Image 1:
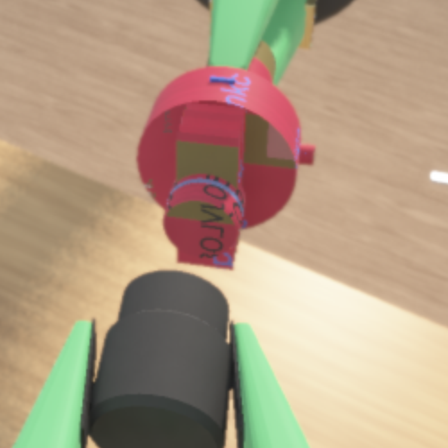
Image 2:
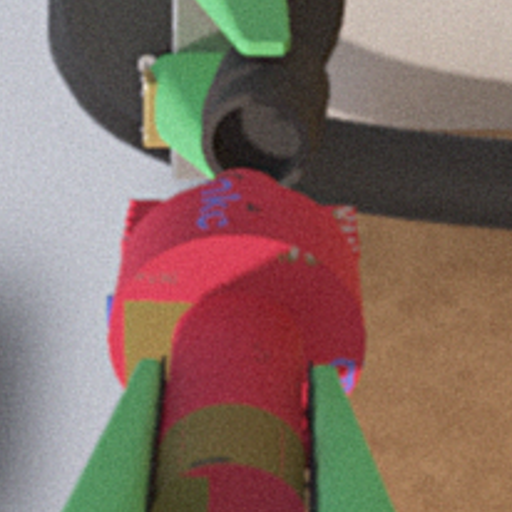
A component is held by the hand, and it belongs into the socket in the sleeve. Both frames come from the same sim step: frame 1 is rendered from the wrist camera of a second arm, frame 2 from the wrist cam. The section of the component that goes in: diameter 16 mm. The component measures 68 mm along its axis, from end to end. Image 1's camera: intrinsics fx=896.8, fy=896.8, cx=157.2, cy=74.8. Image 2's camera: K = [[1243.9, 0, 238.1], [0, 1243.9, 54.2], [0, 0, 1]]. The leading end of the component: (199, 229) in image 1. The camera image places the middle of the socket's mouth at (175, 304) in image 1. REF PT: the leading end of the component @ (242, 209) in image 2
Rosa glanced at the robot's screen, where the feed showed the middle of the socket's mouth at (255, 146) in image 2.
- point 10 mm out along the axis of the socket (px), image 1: (182, 263)
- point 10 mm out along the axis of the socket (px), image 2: (248, 170)
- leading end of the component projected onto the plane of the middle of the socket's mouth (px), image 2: (256, 158)
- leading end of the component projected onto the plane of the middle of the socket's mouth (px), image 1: (188, 306)
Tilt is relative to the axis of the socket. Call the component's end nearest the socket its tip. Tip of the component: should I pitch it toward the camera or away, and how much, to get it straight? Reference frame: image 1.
Away, 6°
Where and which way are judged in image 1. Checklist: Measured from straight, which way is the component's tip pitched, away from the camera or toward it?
The tip is pitched 6° toward the camera.
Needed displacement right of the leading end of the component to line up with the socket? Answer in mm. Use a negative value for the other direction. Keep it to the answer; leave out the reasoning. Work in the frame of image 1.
-2.4
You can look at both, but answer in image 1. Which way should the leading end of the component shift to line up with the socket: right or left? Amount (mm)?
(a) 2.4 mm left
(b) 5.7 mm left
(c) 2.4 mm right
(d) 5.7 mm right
a
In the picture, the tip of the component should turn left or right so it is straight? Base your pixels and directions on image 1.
right
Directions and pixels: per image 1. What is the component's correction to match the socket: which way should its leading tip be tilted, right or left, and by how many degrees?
Right, 4 degrees
